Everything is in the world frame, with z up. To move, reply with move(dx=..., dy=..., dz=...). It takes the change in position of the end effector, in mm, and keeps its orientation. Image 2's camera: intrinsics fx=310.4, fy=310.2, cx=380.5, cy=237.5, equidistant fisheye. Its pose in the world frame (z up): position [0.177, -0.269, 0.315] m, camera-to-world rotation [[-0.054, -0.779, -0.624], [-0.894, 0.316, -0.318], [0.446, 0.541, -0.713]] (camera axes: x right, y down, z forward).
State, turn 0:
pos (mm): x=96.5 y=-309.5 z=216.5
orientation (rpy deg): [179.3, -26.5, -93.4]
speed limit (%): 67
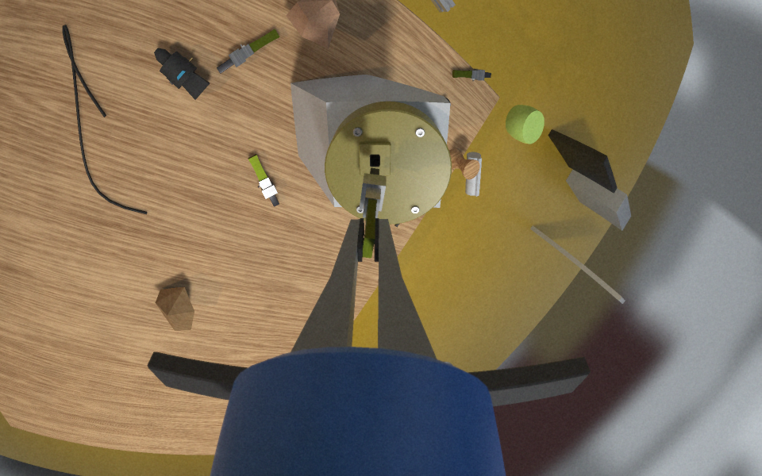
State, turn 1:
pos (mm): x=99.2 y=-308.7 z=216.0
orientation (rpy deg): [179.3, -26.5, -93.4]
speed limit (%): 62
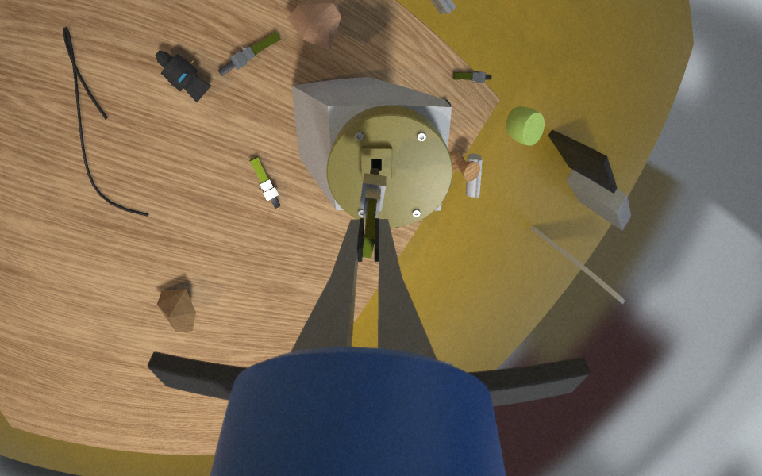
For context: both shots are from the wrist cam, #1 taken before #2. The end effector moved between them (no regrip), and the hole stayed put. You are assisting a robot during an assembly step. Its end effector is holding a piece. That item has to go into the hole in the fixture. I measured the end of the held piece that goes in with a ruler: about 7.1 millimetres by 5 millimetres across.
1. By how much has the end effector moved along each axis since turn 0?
x=2.7 y=0.8 z=-0.5
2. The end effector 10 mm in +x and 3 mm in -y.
move(dx=10.0, dy=-3.0, dz=0.0)
